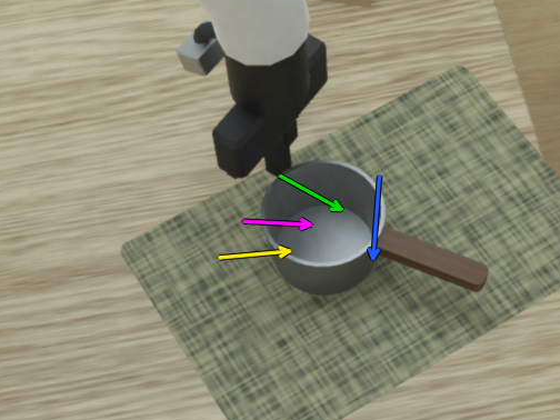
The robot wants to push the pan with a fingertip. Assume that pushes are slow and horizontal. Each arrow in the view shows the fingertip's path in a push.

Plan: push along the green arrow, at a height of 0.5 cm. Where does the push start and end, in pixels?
From [280, 175] to [341, 209]

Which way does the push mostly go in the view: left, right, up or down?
right

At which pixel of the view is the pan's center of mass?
[330, 236]

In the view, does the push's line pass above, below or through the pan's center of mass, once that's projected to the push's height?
Above it

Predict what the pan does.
It slides, and turns clockwise by about 20° (seen from above).
